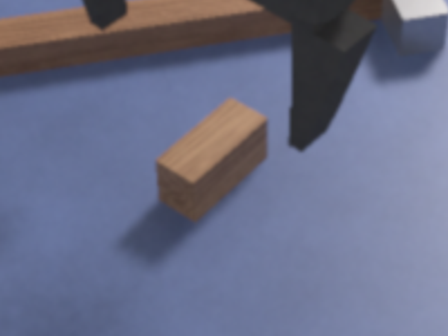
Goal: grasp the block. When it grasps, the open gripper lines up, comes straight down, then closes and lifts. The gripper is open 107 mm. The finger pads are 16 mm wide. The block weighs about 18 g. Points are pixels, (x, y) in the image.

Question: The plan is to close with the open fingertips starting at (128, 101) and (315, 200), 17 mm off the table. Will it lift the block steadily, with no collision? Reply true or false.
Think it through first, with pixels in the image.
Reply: Way in: clear.
The fingers overlap it by 9 mm from their tips.
Width at the pads: 22 mm
Once gripped, the pads press on it head-on.
Weight: about 18 g
Center of mass: (213, 158), 3 mm horizontally from the middle of where it's gripped
The pads can hold that.
Answer: true
